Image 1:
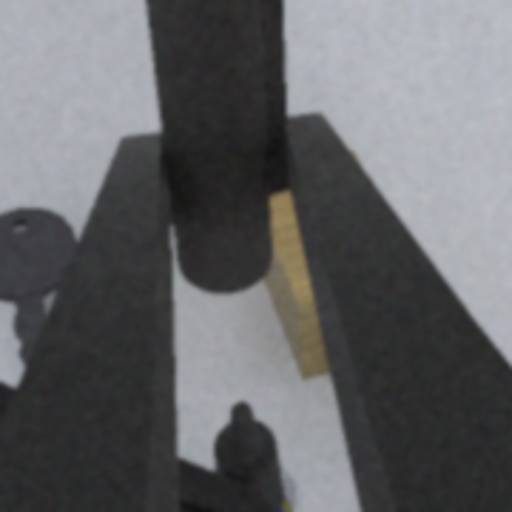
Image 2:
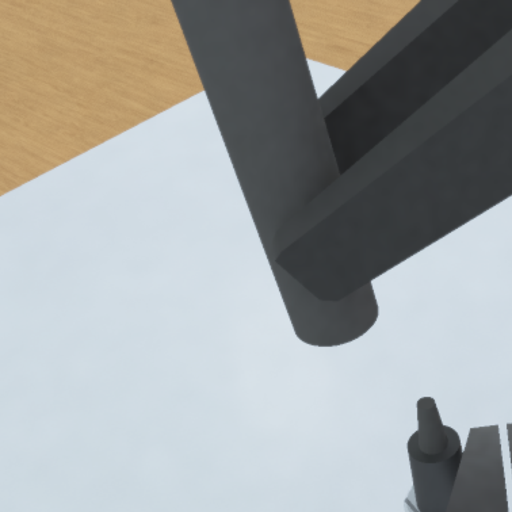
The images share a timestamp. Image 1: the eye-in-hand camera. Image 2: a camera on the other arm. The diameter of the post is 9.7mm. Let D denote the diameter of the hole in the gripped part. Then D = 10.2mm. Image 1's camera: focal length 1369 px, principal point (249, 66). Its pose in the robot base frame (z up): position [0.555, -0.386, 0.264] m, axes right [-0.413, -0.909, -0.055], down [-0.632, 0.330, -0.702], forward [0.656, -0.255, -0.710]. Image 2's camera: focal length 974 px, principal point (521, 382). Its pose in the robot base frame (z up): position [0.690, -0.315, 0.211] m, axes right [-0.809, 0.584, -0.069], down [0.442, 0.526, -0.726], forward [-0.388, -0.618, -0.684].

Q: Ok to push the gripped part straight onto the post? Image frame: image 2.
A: No. Tilt the gripped part's tail end 3.1° to the right, pivoting on its bottom. Shift the gripped part 10.0 mm to the right. Then slide it straight on.
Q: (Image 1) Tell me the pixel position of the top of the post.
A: (241, 411)
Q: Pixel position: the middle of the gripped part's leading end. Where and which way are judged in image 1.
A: (225, 257)
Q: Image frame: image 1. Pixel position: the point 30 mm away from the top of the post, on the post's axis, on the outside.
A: (225, 275)
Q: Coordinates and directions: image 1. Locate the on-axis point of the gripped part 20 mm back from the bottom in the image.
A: (215, 146)
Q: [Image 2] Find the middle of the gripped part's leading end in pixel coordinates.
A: (336, 319)
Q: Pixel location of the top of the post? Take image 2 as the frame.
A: (425, 403)
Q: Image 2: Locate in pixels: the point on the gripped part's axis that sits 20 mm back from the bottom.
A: (296, 198)
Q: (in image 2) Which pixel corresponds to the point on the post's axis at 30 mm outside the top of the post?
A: (395, 244)
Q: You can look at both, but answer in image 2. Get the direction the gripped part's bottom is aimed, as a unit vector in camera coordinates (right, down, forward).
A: [0.12, 0.72, 0.68]
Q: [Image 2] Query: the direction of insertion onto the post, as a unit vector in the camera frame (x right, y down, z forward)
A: [0.07, 0.73, 0.68]
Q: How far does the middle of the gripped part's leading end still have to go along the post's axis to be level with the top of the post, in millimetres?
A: 19.9 mm
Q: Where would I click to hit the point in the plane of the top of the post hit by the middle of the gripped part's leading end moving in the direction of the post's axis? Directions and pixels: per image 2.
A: (362, 419)
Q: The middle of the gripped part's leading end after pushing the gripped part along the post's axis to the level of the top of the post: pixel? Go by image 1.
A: (235, 345)
